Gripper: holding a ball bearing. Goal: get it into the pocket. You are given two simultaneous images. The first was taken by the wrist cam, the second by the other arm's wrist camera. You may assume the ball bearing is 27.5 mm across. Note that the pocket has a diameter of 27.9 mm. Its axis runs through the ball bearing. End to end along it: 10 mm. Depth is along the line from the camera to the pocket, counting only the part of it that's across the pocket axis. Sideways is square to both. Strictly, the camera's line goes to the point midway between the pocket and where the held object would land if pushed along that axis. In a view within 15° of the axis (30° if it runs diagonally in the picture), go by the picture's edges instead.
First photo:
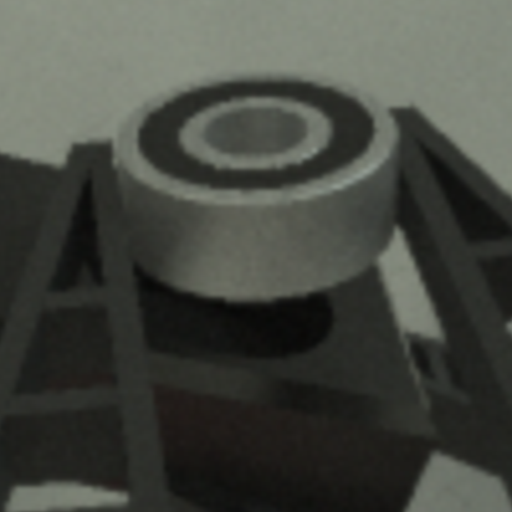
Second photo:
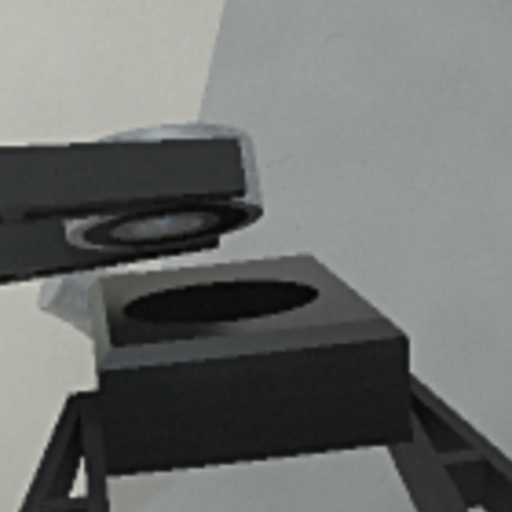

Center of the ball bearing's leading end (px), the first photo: (259, 224)
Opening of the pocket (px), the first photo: (210, 281)
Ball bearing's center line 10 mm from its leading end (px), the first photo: (256, 135)
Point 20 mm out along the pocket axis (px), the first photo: (270, 116)
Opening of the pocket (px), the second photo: (220, 300)
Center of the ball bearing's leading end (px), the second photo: (165, 226)
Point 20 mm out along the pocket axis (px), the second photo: (207, 158)
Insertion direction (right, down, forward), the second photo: [0.12, 0.98, 0.16]
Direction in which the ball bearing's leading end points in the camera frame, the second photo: [0.11, 0.97, -0.20]
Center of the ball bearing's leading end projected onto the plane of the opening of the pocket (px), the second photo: (173, 306)
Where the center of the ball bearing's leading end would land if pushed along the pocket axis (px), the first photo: (224, 317)
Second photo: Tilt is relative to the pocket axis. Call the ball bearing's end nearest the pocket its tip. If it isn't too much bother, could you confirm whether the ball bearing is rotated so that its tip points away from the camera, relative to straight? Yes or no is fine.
No
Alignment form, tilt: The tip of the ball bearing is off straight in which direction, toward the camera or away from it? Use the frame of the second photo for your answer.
The tip is off straight by 20.3° toward the camera.
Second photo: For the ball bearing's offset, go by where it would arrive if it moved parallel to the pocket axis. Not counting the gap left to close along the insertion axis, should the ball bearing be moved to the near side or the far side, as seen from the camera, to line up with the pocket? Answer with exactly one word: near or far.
far
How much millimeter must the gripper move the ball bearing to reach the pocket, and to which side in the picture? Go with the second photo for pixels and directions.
7 mm to the right
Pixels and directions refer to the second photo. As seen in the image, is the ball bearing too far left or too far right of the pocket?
Too far left
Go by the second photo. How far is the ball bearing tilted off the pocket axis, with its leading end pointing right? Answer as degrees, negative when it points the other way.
2.6
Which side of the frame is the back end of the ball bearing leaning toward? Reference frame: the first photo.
Left
